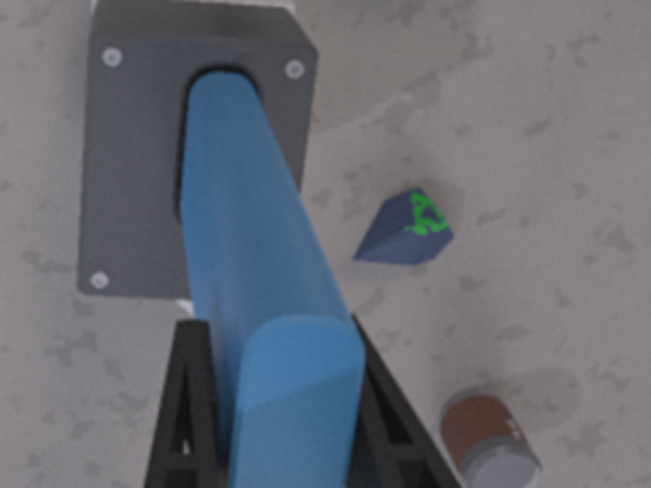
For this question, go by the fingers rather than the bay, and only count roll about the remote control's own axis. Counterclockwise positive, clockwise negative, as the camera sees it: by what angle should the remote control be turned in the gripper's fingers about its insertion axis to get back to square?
5°

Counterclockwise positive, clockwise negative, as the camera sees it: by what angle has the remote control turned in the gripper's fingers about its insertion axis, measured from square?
-5°
